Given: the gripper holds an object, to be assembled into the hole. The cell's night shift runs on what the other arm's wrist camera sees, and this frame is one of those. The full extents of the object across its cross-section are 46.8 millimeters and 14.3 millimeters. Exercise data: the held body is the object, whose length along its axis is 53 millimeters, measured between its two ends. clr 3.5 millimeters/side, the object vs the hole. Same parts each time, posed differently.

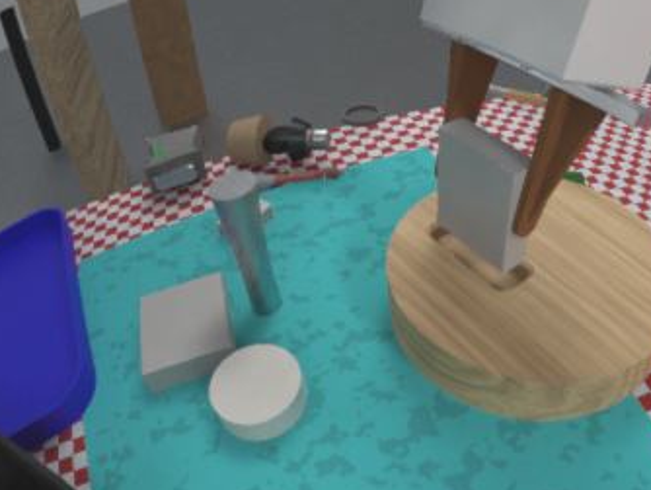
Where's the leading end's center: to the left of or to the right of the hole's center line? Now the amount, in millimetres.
0 mm

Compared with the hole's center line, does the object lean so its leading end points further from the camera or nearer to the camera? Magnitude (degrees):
0°

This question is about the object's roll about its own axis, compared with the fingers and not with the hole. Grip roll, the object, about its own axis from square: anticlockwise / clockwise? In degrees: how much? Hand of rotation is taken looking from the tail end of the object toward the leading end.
0°
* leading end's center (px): [479, 240]
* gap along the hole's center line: 6 mm

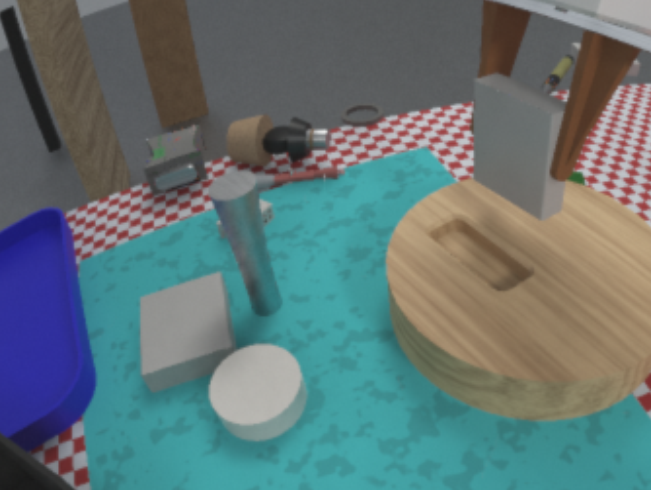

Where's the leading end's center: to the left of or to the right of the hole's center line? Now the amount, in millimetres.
15 mm right

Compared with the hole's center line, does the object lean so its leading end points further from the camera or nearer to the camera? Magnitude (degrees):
2° nearer

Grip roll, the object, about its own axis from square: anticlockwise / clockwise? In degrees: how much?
0°
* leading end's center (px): [516, 193]
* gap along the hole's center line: 21 mm

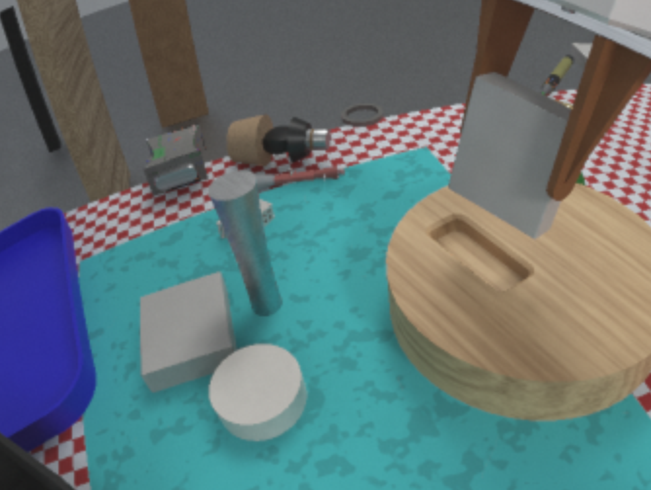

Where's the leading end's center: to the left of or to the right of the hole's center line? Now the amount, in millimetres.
7 mm right

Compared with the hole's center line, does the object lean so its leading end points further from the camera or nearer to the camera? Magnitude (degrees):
6° nearer

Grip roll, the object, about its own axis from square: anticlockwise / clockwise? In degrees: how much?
14° anticlockwise
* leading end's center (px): [498, 207]
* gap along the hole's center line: 30 mm

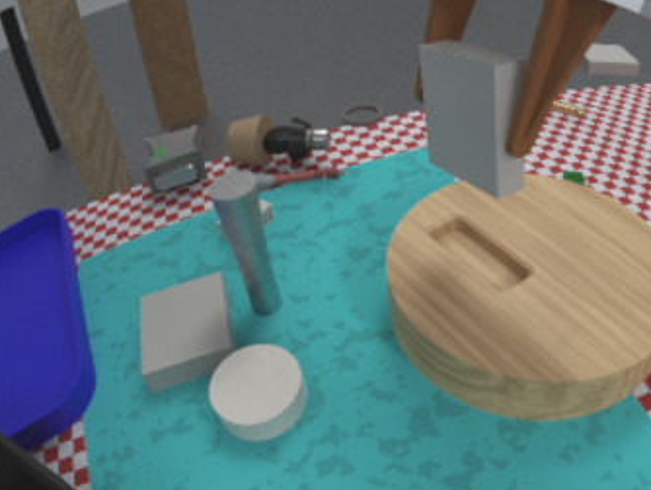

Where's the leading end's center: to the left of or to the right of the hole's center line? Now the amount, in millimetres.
4 mm left

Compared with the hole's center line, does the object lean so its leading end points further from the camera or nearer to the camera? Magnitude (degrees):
7° nearer

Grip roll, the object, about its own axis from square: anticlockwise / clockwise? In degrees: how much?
3° clockwise
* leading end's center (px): [474, 174]
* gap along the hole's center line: 46 mm

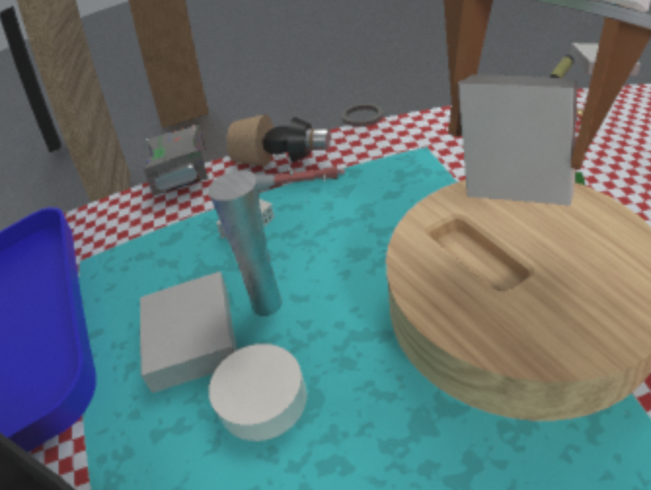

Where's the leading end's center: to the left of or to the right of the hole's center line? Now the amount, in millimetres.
17 mm right

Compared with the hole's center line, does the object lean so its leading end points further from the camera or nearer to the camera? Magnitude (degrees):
9° nearer

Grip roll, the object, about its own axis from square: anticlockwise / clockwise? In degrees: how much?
6° anticlockwise
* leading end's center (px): [520, 193]
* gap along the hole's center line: 30 mm

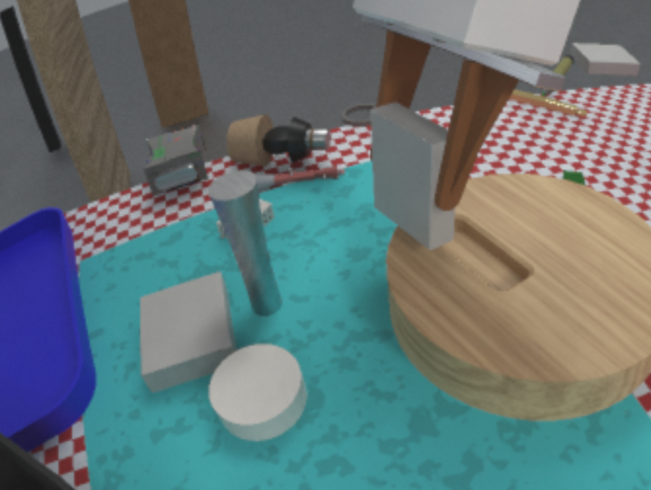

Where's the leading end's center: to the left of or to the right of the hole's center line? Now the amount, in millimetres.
32 mm left

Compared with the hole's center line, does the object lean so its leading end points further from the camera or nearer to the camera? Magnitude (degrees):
5° nearer

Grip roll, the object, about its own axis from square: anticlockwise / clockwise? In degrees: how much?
0°
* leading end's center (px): [412, 222]
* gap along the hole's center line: 7 mm

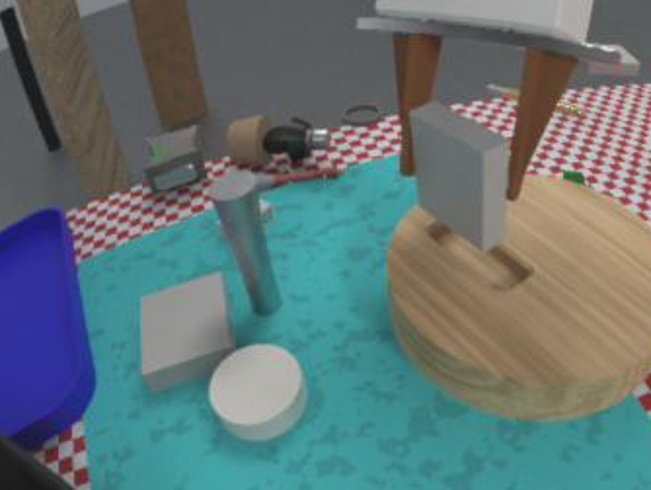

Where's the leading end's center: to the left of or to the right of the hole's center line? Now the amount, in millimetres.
9 mm left

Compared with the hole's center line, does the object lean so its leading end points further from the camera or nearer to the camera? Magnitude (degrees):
2° further

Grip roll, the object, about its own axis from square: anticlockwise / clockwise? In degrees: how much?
24° clockwise
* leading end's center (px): [460, 221]
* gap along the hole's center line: 11 mm
